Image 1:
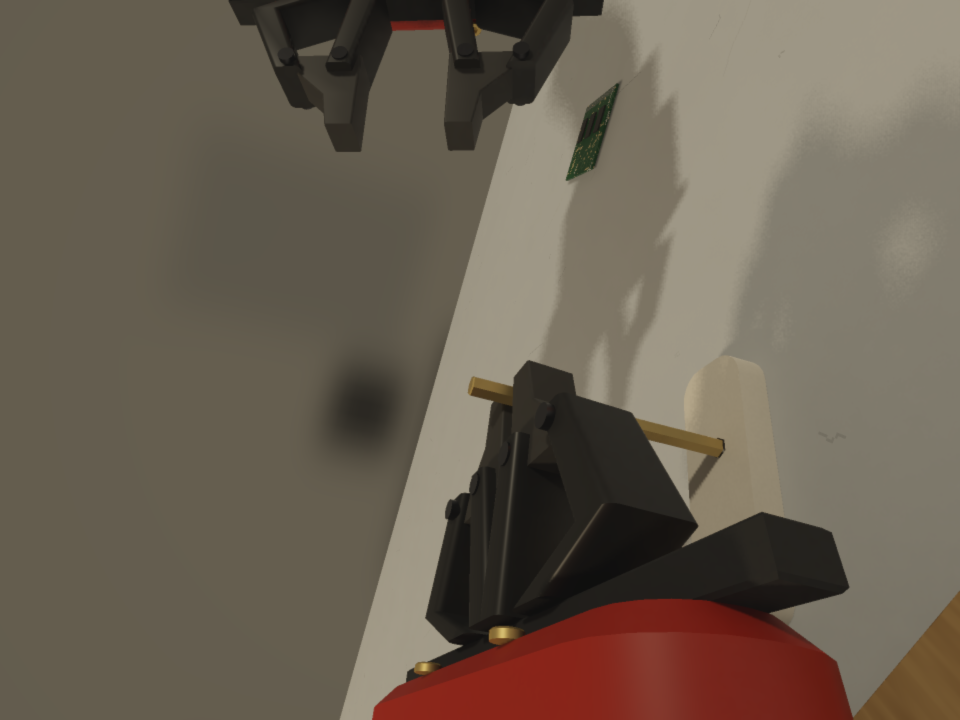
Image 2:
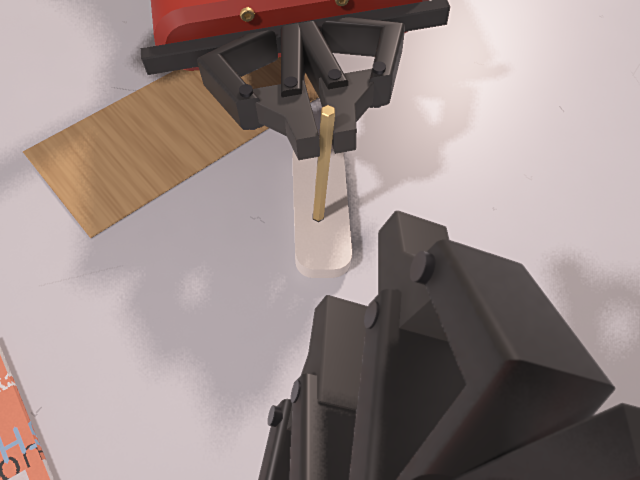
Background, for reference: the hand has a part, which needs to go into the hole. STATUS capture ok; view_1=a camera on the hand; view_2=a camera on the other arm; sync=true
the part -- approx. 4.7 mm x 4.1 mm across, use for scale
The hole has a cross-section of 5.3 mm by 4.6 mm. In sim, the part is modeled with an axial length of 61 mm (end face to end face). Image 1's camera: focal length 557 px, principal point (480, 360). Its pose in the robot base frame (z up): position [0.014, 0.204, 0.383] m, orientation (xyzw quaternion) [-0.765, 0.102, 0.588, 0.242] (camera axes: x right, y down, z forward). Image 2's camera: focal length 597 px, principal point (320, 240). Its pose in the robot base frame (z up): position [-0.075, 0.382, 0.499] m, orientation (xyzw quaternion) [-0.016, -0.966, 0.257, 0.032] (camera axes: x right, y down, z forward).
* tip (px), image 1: (717, 448)
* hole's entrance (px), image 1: (718, 447)
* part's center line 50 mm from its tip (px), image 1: (519, 397)
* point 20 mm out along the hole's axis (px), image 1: (642, 428)
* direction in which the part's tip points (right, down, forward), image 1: [0.95, 0.25, 0.19]
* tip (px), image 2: (318, 216)
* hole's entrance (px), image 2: (318, 216)
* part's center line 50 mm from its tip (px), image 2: (326, 134)
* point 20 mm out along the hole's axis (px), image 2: (320, 187)
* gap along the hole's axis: 0.02 cm
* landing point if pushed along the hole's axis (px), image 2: (318, 216)
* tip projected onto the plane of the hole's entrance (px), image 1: (718, 448)

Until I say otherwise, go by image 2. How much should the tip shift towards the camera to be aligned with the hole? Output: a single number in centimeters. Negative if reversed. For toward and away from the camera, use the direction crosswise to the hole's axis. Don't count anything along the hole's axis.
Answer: 0.01

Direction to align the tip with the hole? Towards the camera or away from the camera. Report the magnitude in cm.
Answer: towards, 0.01 cm
